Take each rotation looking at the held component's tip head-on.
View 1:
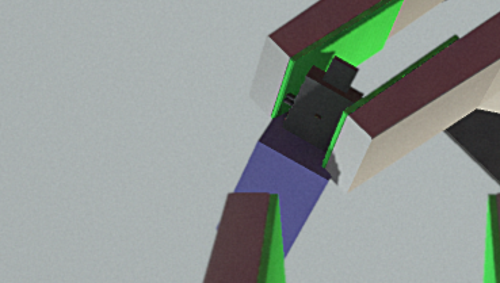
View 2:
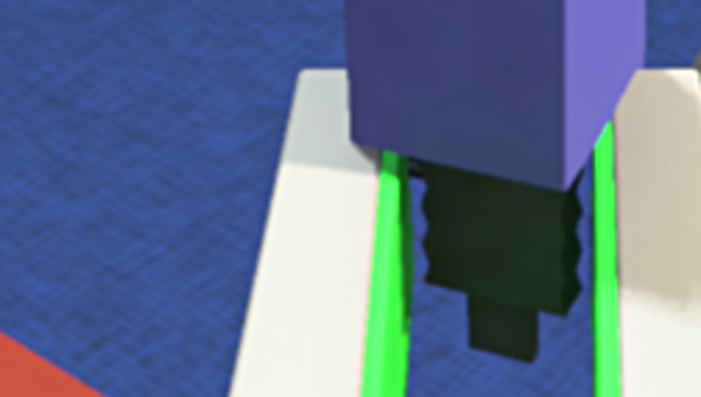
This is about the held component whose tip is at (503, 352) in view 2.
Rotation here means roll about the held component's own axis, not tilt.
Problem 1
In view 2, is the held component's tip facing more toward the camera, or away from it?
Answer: Away

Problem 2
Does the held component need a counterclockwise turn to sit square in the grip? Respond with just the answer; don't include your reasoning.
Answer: No
